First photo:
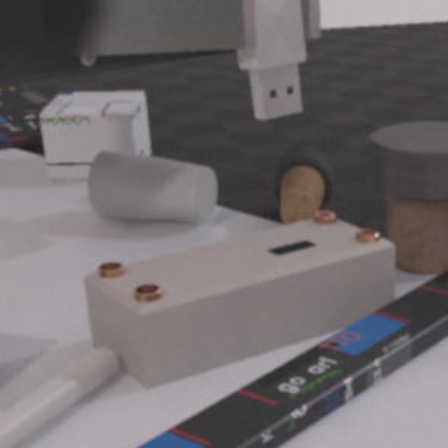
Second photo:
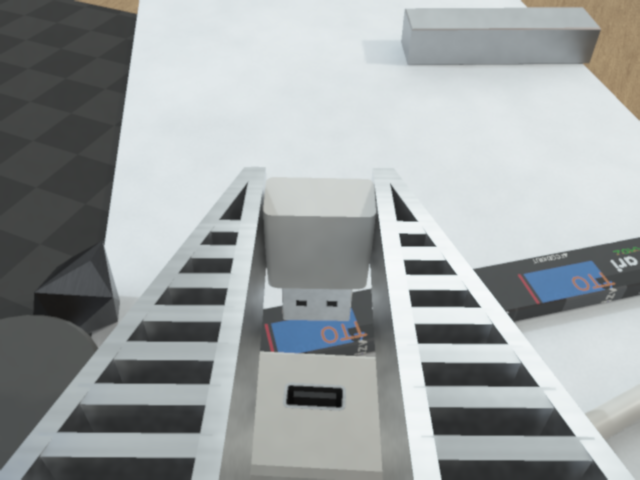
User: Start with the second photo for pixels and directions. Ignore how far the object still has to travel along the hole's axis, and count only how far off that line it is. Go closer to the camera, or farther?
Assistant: Farther.
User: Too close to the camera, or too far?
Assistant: Too close.
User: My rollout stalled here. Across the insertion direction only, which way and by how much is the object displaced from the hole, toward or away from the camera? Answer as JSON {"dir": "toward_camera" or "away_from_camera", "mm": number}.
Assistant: {"dir": "toward_camera", "mm": 3}
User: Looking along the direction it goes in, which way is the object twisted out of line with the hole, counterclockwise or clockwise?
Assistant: It's twisted 3° counterclockwise out of line.
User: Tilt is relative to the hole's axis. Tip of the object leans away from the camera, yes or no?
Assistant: Yes
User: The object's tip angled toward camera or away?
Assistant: away
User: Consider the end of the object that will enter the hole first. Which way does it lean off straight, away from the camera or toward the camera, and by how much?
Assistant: Away from the camera, 6°
